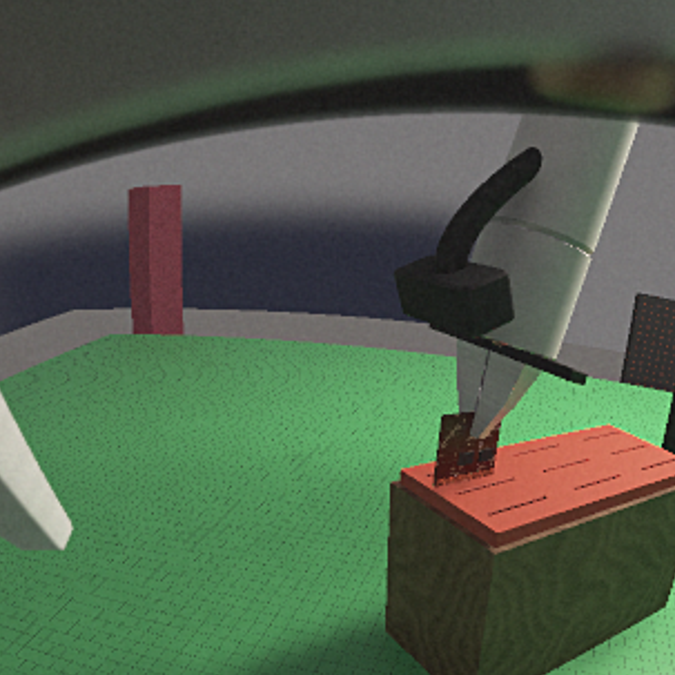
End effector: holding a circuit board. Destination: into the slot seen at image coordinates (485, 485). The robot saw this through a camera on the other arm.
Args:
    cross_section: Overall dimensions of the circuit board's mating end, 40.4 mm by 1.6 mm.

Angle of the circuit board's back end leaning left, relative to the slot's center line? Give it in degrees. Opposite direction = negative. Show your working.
Leading end at (463, 480)
30 mm back along its center line: (471, 427)
If it were straight, that would be at (469, 427)
The difference has a component of 2.2 px right
At about 1.95 px/mm, that's 2.2 / 1.95 = 1.1 mm
Its back end leans asin(1.1 / 30) = 2° that way, so its leading end points left
Answer: -2
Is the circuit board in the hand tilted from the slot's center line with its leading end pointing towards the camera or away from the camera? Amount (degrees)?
1 degree towards
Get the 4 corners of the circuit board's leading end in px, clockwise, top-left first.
(432, 486), (490, 473), (492, 475), (434, 487)
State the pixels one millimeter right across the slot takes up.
1.9
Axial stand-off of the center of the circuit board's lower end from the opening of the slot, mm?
2.6 mm
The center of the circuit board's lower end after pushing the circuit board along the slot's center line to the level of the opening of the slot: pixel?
(463, 484)
